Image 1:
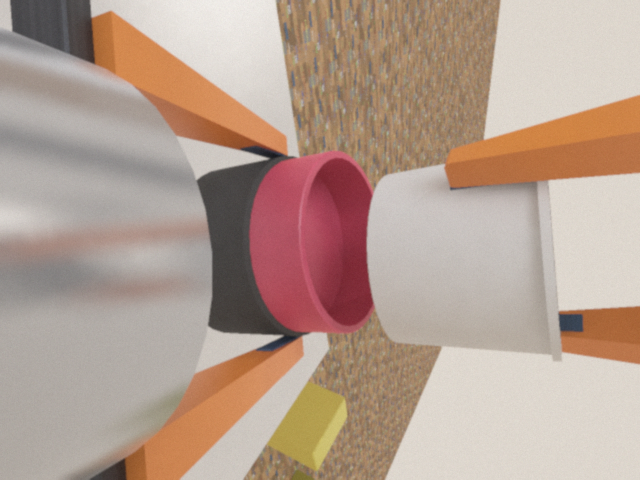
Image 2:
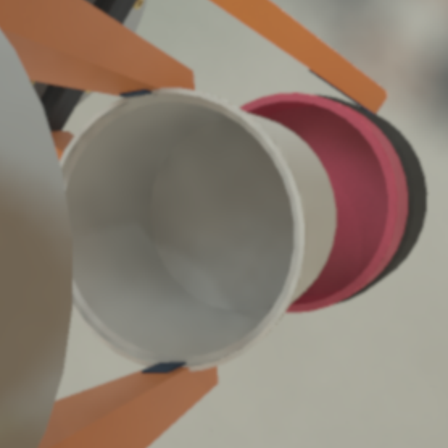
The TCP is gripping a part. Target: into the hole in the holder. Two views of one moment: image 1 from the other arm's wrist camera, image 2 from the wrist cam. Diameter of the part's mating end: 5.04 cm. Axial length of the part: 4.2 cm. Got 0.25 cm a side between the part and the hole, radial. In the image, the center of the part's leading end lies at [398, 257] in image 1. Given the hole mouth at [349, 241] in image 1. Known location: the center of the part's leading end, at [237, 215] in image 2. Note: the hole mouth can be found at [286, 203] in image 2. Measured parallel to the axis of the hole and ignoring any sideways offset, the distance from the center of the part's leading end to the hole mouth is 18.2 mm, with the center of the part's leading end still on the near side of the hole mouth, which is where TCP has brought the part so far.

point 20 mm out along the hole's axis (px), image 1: [407, 236]
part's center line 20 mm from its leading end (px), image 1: [467, 254]
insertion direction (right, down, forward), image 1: [-0.86, 0.07, 0.50]
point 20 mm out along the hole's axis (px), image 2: [261, 206]
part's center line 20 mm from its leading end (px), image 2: [207, 222]
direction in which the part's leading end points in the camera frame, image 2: [0.34, -0.08, 0.94]
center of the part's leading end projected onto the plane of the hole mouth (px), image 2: [262, 212]
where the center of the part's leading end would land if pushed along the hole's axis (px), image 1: [345, 260]
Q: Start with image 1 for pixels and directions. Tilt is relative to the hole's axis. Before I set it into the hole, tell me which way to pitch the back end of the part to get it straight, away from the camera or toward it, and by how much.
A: Toward the camera by 3°
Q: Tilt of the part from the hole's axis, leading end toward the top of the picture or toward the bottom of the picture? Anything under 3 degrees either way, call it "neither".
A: neither
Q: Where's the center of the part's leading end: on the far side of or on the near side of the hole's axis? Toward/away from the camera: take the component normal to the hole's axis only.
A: near side
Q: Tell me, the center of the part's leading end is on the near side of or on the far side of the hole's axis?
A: near side
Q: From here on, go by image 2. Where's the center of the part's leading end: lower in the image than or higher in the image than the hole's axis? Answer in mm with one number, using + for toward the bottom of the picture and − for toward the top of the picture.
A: +1.7
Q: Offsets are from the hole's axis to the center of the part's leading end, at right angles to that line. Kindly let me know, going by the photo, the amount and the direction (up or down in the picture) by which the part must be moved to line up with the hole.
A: Up, 1.7 mm
